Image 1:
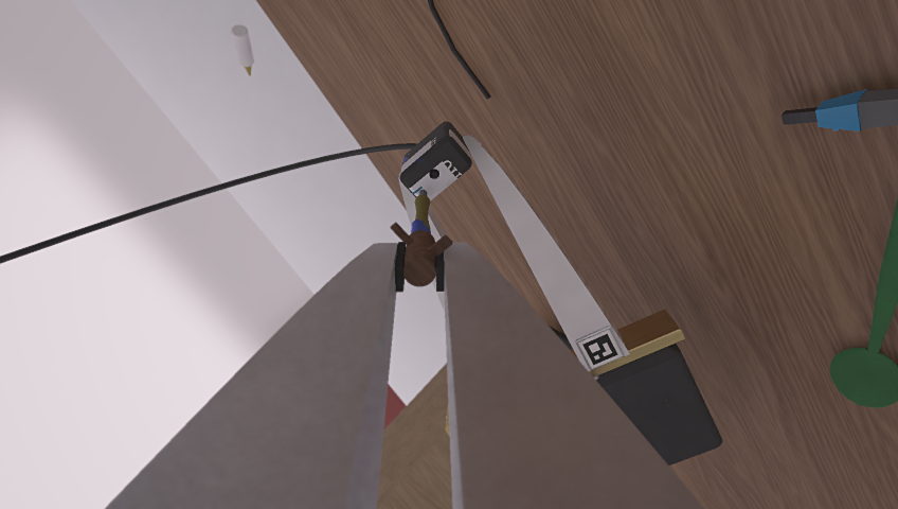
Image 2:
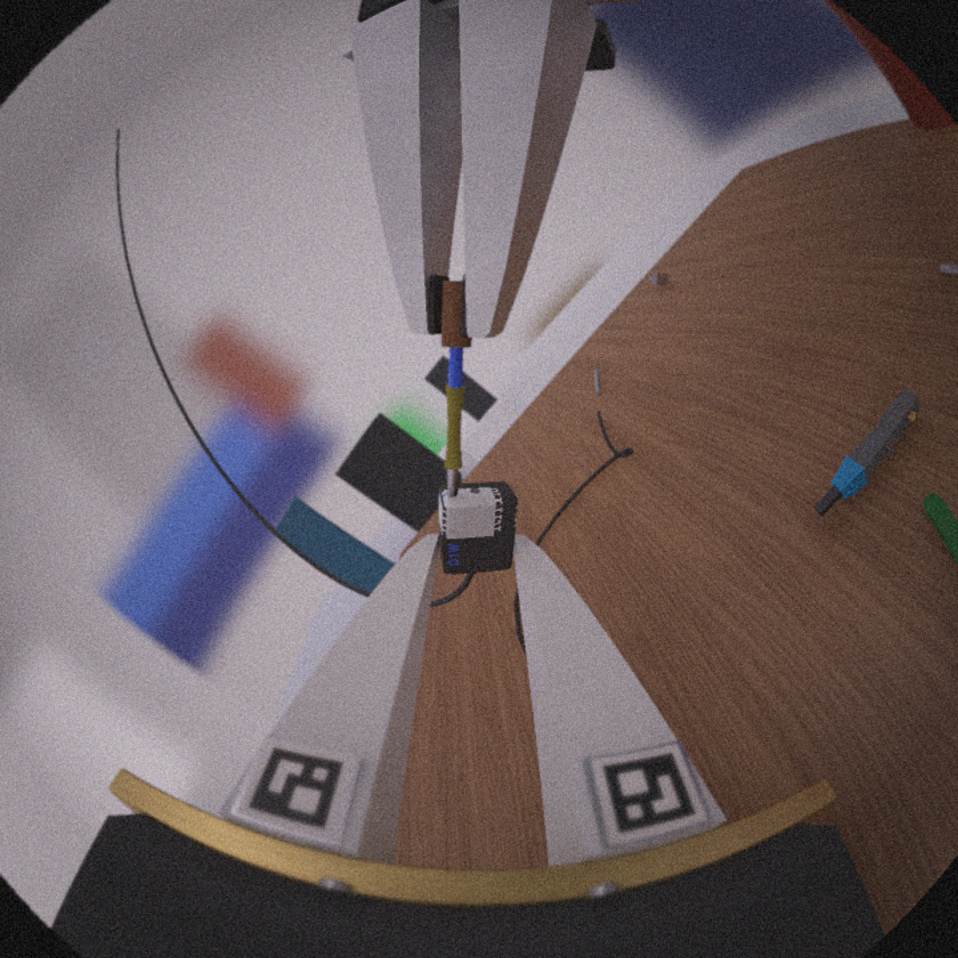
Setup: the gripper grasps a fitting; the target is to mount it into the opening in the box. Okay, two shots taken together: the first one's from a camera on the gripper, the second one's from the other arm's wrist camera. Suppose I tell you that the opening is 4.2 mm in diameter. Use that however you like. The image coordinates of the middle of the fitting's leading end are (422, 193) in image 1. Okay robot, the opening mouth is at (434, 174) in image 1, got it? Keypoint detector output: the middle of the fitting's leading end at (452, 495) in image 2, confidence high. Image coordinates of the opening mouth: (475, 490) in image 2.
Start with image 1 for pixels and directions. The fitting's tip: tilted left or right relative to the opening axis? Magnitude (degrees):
Left, 1 degree
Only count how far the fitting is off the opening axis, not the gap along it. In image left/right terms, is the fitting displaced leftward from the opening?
Yes
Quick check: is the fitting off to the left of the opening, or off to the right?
It's off to the left.
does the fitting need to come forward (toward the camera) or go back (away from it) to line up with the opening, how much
forward, 8.2 mm
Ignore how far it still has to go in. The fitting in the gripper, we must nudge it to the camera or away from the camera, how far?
To the camera, 8.2 mm.
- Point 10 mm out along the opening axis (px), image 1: (434, 181)
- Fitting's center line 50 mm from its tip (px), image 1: (420, 242)
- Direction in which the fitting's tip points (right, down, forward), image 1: [-0.03, -0.42, 0.91]
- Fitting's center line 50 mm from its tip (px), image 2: (456, 349)
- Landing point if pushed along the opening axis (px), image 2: (452, 495)
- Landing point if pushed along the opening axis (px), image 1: (422, 193)
